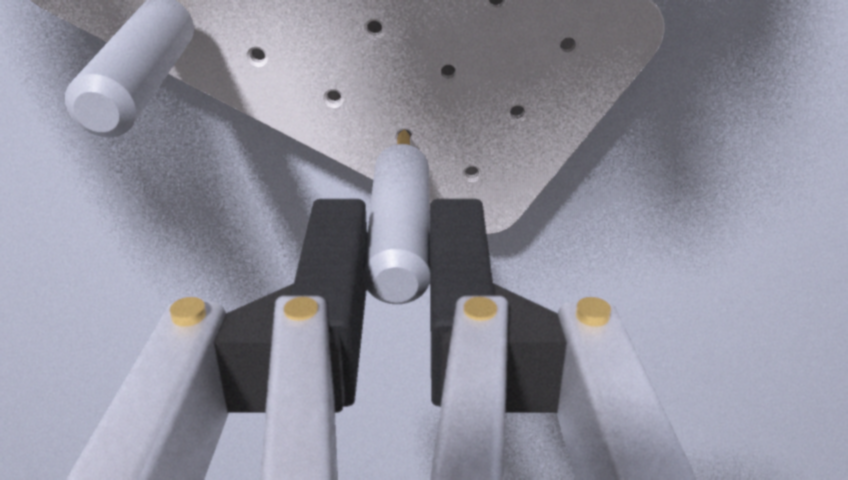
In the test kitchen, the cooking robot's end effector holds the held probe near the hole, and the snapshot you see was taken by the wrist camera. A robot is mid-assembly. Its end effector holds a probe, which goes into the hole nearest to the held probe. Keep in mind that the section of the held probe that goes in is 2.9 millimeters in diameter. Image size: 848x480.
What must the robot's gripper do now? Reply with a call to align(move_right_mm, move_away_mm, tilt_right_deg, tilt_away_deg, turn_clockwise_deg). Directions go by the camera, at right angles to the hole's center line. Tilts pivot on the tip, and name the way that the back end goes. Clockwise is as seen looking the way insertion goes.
align(0.3, 3.3, 0, 2, 0)
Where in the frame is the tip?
(404, 129)
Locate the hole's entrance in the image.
(404, 137)
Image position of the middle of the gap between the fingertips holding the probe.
(398, 236)
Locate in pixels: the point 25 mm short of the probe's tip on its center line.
(401, 183)
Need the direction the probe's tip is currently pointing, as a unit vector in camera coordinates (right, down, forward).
[0.00, -0.54, 0.84]
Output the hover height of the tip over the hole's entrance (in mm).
3
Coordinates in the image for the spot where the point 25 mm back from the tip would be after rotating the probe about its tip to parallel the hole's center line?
(401, 188)
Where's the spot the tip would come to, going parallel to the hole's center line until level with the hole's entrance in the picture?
(404, 124)
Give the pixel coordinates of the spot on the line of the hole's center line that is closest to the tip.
(404, 142)
